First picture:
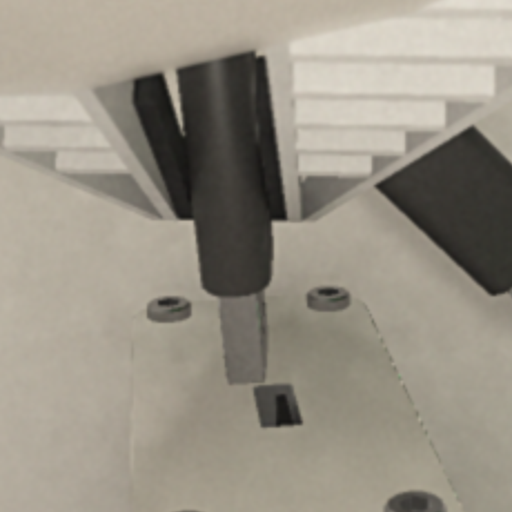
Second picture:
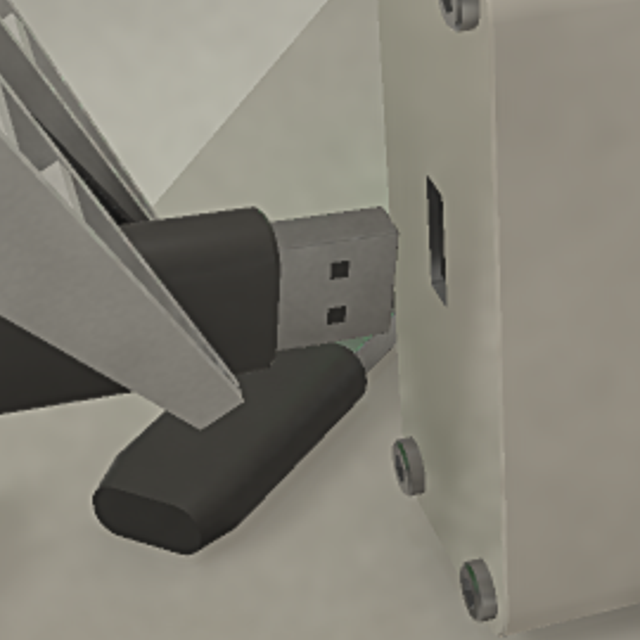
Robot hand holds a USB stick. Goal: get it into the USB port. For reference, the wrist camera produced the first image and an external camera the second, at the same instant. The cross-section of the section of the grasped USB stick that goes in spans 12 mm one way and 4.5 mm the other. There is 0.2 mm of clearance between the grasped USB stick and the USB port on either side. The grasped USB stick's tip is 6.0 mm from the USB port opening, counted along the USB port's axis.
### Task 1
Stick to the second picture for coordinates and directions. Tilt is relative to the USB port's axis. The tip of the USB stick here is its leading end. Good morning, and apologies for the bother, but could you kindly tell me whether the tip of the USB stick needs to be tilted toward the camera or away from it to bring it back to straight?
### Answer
Toward
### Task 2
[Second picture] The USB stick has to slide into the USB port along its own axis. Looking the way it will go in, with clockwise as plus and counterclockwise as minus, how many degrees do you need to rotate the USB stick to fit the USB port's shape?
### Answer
-8°
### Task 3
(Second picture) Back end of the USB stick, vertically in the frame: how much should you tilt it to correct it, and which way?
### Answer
2°, down
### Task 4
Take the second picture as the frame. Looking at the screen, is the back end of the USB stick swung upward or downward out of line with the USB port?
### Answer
upward
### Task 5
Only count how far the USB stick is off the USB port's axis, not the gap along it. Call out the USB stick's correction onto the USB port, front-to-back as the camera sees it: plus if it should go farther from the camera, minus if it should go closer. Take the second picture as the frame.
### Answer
+2.7 mm
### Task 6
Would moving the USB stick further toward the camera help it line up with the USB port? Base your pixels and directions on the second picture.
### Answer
No
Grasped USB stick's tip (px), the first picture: (248,360)
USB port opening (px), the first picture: (276,404)
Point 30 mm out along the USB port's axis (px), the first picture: (268,165)
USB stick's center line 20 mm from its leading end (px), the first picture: (232,205)
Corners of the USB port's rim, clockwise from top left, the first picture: (252,386), (291,383), (303,424), (261,428)
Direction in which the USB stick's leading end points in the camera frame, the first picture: [0.06, 0.92, 0.38]
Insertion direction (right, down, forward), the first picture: [0.01, 0.95, 0.30]
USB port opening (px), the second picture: (436,241)
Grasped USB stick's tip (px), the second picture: (387,270)
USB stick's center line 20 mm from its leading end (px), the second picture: (181,301)
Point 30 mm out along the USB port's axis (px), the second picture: (128,300)
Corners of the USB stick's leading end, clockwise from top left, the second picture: (383,204), (400,231), (390,334), (374,306)
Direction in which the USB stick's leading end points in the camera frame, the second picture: [0.90, -0.18, 0.40]
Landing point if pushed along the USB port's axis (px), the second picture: (447,258)
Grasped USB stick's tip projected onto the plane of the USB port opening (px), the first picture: (250,406)
